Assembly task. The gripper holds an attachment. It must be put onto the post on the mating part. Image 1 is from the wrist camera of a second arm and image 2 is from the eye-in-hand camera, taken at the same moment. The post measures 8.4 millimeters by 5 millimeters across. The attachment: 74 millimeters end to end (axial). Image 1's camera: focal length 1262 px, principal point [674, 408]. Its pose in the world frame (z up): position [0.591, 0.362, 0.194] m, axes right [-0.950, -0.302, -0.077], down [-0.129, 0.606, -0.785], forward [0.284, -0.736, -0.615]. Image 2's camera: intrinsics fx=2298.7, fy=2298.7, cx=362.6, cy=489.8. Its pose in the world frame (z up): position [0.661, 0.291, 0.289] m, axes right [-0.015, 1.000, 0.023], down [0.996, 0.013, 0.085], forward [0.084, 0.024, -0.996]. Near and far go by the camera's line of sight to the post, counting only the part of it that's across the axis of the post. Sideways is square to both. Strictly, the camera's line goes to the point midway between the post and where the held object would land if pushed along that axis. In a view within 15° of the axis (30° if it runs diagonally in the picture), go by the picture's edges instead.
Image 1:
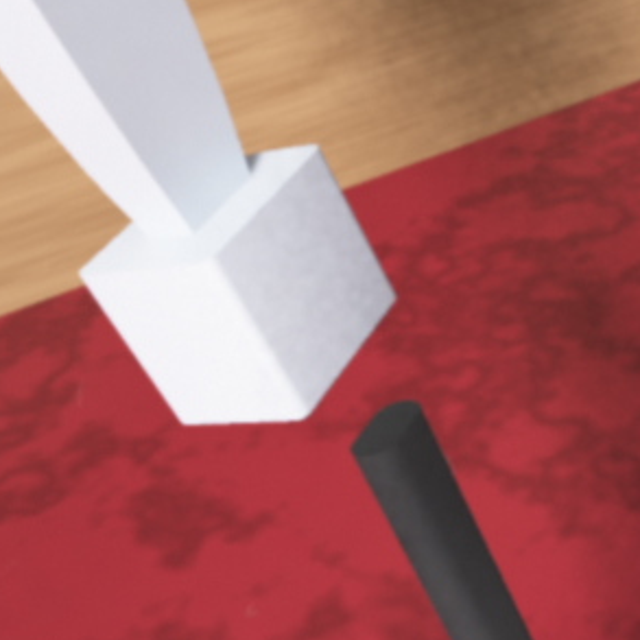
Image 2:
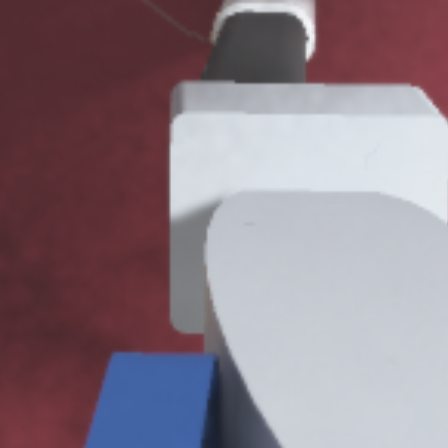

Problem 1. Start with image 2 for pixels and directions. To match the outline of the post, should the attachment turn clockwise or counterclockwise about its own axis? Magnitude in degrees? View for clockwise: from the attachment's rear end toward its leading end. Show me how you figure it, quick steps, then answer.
Across its leading end, its midline runs from [170, 182] to [422, 186]
Matched to the post, that would run from [170, 183] to [422, 185]
So it's rolled about 0°
So: 0°
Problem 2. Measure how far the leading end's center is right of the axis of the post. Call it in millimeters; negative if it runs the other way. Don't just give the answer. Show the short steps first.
Leading end at [296, 184], post at [244, 127]
Gap along the axis ≈ 10.6 mm
Pushed straight on, it lands at [298, 160]
Its miss has a component of 53.7 px right
Scale that way ≈ 14.03 px/mm
Offset = 53.7 / 14.03 = 3.8 mm
So: 3.8
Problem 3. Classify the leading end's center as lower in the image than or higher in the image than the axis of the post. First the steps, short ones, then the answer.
Leading end at [296, 184], post at [244, 127]
Gap along the axis ≈ 10.6 mm
Pushed straight on, it lands at [298, 160]
Its miss has a component of 33.4 px down in the image
Scale that way ≈ 14.04 px/mm
Offset = 33.4 / 14.04 = 2.4 mm
So: lower
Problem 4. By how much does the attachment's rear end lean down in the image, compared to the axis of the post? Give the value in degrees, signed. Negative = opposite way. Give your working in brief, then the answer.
Leading end at [296, 184]
50 mm back along its center line: [353, 362]
If it were straight, that would be at [288, 360]
The difference has a component of 2.8 px down in the image
At about 21.03 px/mm, that's 2.8 / 21.03 = 0.1 mm
Its rear end leans asin(0.1 / 50) = 0° that way
So: 0
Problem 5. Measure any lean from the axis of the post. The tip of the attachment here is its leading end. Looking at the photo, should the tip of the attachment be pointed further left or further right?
It should be pointed further right.
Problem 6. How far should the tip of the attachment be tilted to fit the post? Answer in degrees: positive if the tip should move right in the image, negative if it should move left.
+3°
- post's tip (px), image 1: [385, 427]
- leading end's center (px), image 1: [293, 359]
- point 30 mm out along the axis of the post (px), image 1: [234, 129]
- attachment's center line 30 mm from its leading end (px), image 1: [98, 34]
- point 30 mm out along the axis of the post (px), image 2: [228, 198]
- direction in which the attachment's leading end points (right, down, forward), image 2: [-0.08, -0.29, 0.95]
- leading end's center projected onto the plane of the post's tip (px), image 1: [344, 454]
